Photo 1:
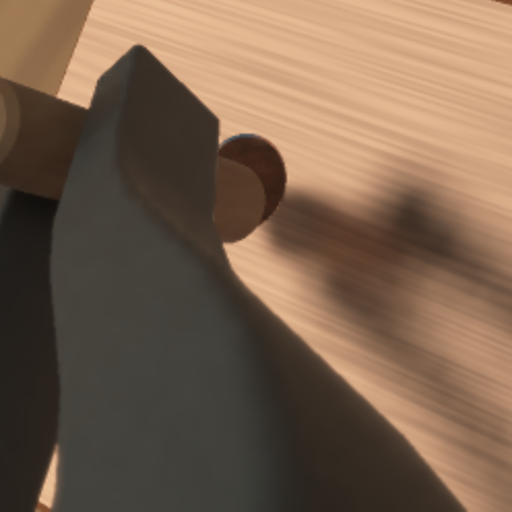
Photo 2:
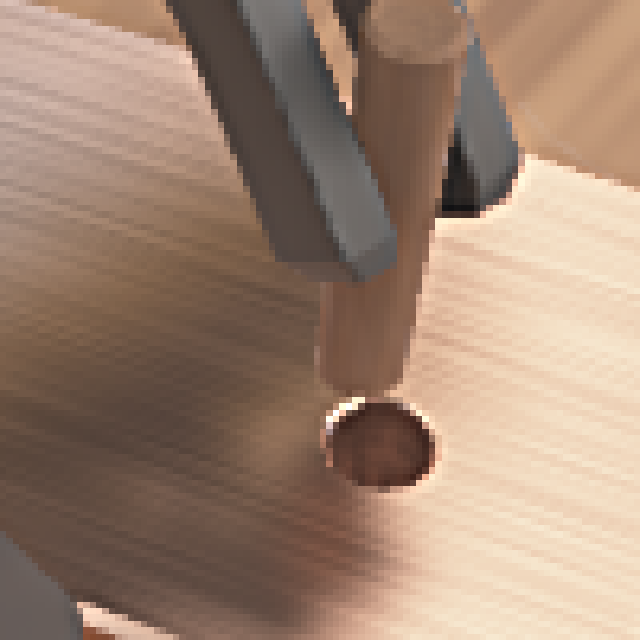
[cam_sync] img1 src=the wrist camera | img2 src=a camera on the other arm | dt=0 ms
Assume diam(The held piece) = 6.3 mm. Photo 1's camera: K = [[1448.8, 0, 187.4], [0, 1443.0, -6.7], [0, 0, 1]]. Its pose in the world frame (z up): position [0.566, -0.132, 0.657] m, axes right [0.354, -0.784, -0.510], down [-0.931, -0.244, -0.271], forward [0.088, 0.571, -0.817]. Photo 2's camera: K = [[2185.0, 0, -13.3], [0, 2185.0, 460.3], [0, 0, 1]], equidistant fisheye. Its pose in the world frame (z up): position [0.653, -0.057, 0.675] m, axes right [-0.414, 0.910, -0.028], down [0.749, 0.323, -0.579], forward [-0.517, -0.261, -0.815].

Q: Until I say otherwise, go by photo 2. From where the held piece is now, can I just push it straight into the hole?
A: Not yet. Move the held piece 0.0025 m right and 0.0023 m toward the camera. Then guide it straight in.
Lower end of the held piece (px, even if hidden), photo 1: (232, 204)
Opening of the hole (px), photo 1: (242, 181)
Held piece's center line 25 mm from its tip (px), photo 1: (43, 145)
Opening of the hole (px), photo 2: (381, 443)
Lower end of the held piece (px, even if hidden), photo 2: (359, 366)
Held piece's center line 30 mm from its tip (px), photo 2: (412, 48)
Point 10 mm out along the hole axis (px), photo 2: (399, 353)
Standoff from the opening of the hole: 0.0050 m
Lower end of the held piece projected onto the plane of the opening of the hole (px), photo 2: (351, 410)
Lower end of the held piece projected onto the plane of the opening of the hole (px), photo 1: (263, 213)

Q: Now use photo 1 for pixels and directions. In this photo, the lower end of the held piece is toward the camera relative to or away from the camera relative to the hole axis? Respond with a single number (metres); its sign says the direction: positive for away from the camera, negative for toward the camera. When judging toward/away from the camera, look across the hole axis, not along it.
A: -0.0027

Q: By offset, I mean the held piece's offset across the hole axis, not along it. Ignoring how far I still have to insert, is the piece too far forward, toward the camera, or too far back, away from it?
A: It's too far forward.
